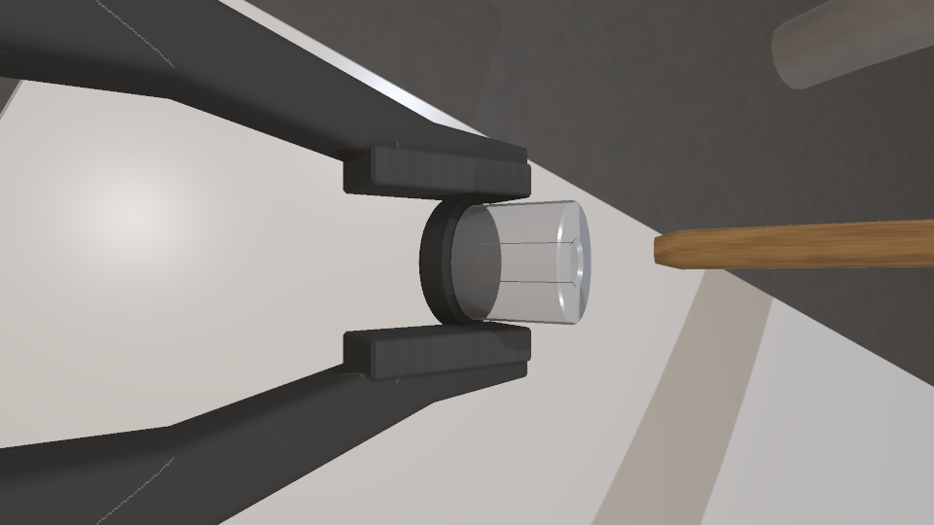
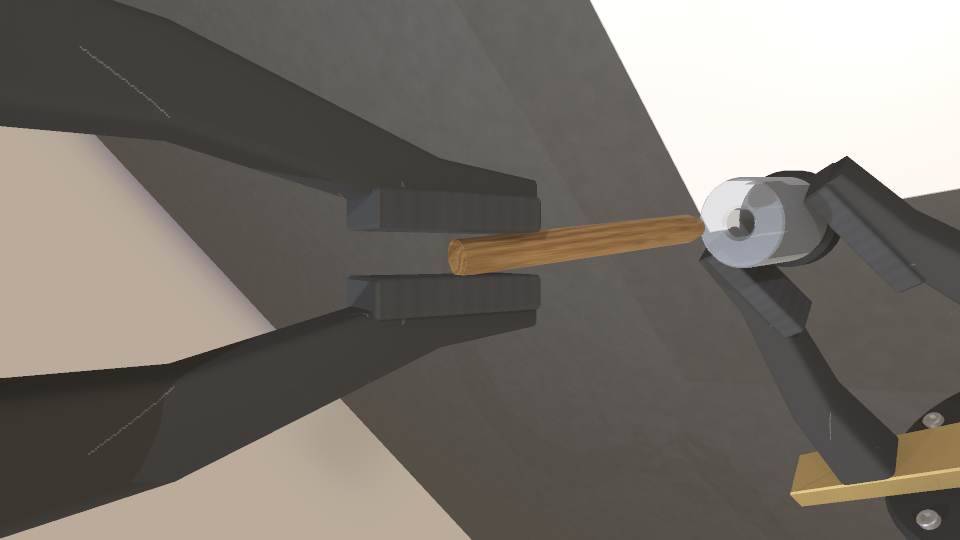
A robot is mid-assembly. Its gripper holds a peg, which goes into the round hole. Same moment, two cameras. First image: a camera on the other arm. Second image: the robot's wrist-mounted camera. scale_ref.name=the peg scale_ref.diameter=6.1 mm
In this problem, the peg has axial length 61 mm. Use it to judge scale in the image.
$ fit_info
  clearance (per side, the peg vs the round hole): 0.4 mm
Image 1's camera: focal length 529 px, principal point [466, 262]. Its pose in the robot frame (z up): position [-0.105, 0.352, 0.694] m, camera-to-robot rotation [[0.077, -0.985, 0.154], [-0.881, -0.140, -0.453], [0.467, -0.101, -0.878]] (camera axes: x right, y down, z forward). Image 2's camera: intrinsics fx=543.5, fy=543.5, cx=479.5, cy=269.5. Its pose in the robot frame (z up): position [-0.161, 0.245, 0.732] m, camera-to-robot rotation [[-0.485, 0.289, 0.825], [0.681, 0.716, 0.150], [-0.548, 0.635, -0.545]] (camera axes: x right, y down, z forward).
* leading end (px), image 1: [655, 250]
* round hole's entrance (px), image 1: [577, 262]
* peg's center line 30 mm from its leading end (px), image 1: [896, 243]
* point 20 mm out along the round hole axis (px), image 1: [709, 262]
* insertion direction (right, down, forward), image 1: [-0.89, 0.00, 0.45]
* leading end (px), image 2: [696, 227]
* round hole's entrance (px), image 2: [738, 223]
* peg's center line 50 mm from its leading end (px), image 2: [511, 251]
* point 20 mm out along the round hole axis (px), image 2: [681, 227]
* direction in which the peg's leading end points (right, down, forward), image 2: [0.84, -0.12, 0.52]
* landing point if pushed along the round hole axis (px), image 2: [730, 224]
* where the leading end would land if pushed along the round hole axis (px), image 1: [578, 251]
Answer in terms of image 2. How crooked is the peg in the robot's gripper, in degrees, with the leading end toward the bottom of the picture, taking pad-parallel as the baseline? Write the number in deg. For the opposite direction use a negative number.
-6
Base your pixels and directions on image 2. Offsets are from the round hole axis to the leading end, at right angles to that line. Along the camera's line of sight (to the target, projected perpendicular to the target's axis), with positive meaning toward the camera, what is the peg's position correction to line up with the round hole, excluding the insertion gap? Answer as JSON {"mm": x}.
{"mm": 2.0}
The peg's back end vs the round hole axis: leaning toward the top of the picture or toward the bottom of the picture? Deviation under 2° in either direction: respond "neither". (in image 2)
neither
